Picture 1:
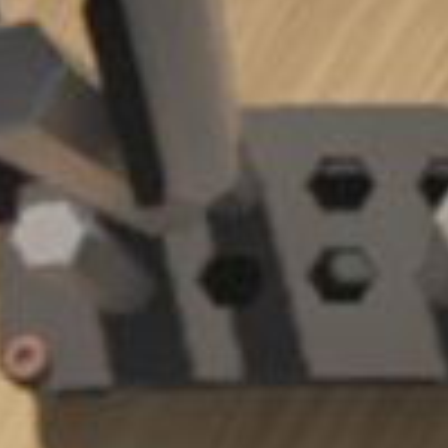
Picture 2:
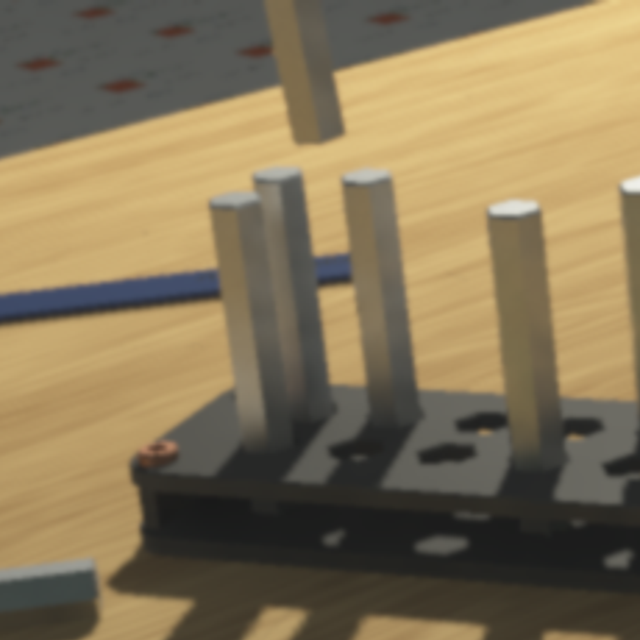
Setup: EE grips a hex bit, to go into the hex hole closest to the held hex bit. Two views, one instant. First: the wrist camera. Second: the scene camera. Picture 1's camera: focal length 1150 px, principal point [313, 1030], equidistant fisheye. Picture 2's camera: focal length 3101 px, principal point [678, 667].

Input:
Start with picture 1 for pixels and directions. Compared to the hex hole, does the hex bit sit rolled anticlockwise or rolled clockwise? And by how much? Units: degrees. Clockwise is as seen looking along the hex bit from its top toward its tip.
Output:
1° anticlockwise
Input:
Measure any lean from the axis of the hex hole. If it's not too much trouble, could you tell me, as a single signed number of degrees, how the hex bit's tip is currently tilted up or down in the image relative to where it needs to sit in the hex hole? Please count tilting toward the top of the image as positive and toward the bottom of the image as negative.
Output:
+4°
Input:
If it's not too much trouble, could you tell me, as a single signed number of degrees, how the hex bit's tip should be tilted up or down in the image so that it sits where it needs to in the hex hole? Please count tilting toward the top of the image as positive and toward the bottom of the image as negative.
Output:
-4°
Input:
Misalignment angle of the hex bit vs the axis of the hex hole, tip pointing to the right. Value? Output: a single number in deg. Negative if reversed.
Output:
+3
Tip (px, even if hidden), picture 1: [172, 197]
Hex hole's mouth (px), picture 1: [231, 279]
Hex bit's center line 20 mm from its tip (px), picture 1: [121, 161]
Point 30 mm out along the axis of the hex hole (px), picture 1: [200, 239]
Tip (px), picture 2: [319, 137]
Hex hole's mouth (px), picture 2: [356, 448]
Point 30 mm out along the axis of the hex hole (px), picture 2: [333, 263]
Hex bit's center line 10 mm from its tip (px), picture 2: [306, 72]
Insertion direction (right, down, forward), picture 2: [0.08, 0.91, 0.41]
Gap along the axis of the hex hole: 49 mm
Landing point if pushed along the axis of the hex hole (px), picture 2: [358, 446]
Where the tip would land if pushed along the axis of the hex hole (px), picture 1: [230, 274]
